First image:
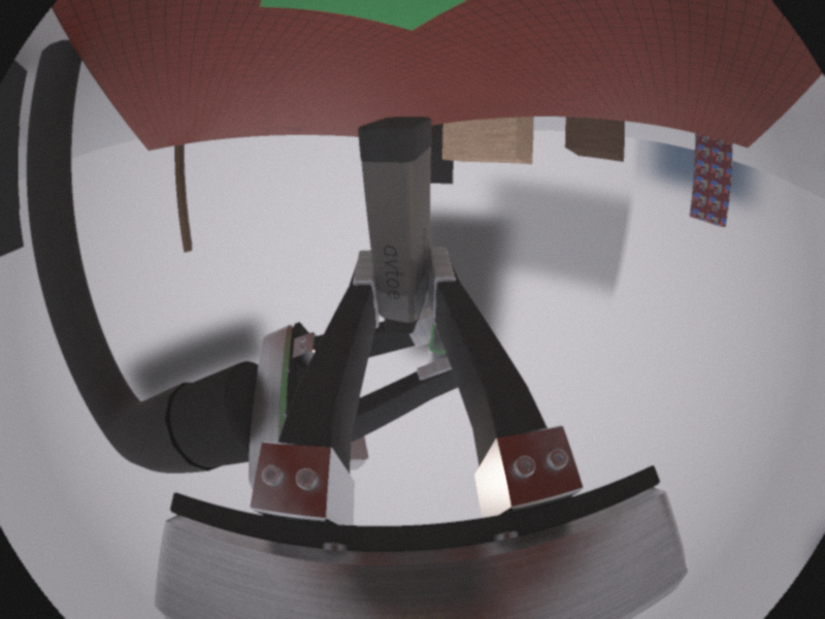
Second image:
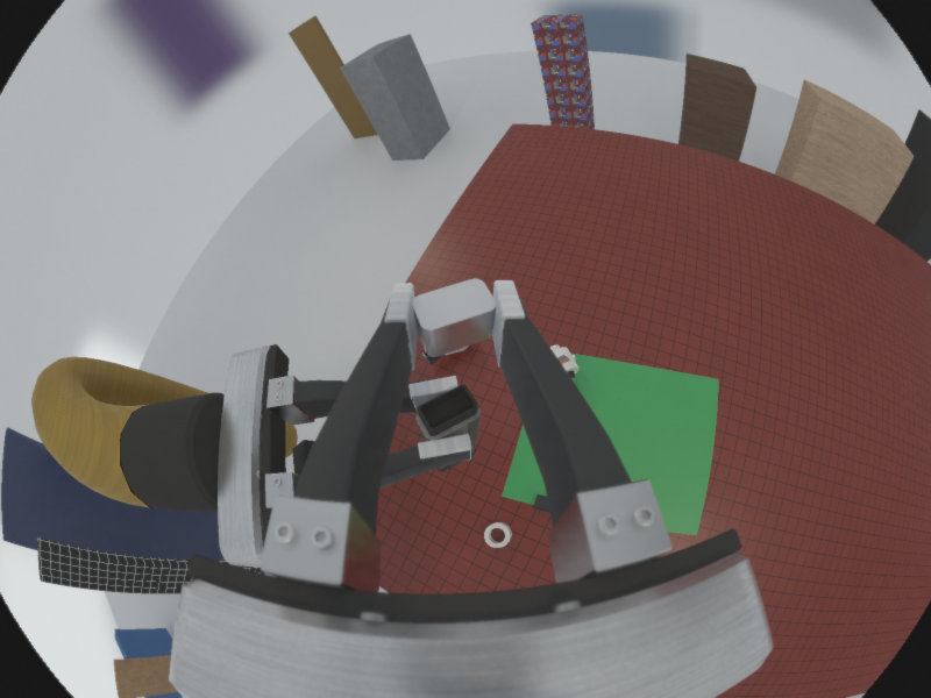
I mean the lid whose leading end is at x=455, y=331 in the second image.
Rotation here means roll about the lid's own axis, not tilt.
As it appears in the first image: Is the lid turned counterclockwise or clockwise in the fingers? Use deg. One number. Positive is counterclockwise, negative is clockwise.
-20
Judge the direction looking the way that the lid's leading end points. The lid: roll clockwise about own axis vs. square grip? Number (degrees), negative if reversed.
-20
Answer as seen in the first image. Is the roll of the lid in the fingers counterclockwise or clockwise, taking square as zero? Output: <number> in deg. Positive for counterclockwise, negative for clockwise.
-20
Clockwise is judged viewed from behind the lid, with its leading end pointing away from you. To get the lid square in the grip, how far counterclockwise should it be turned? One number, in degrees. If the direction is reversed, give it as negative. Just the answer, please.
-20
